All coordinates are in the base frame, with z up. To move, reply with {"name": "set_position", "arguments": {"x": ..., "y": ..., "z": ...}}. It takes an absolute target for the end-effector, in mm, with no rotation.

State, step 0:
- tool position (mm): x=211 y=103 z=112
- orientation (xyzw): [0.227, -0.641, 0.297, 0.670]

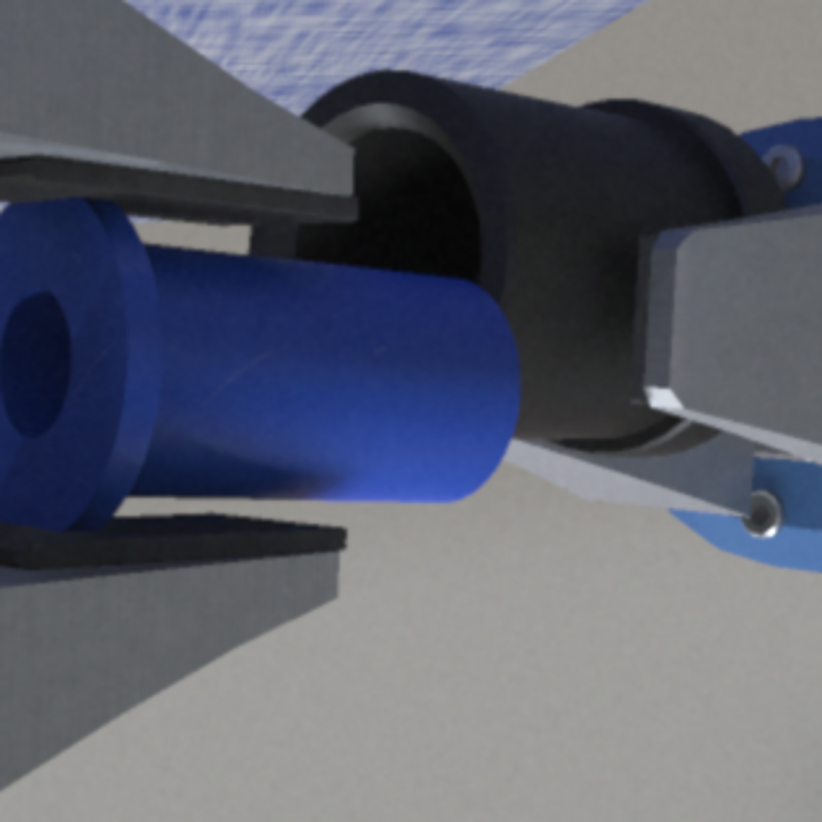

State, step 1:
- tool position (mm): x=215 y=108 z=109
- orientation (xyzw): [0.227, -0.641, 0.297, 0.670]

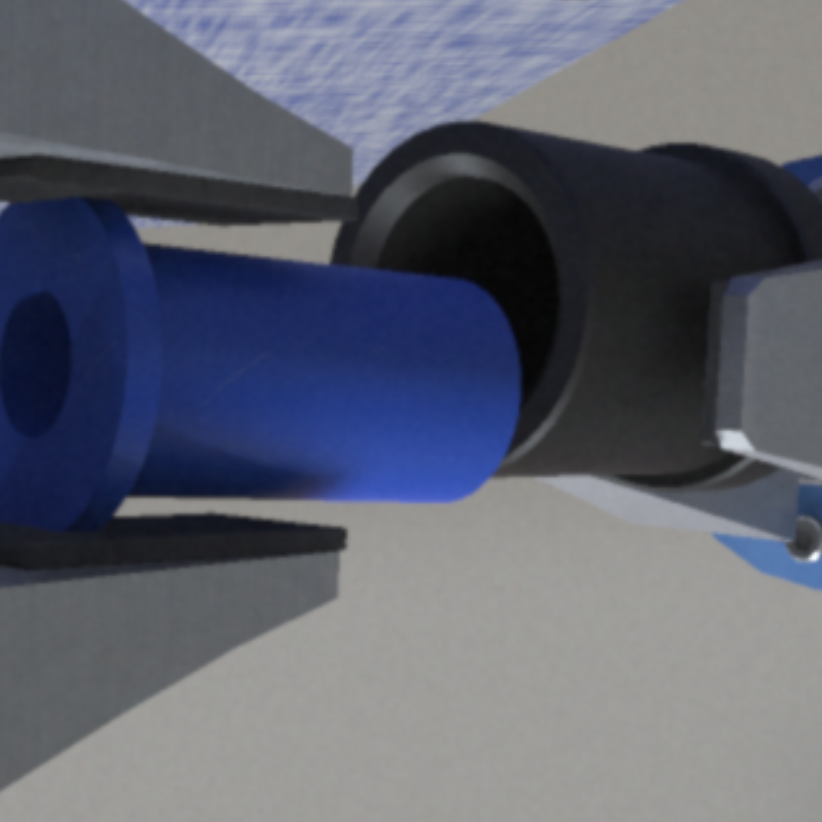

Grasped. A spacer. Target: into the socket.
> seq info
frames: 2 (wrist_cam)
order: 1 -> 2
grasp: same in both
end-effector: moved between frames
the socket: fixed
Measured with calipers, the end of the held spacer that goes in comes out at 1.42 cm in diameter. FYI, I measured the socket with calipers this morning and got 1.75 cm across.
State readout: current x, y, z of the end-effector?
x=215 y=108 z=109
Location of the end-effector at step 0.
x=211 y=103 z=112
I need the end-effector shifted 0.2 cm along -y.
{"name": "set_position", "arguments": {"x": 215, "y": 106, "z": 109}}
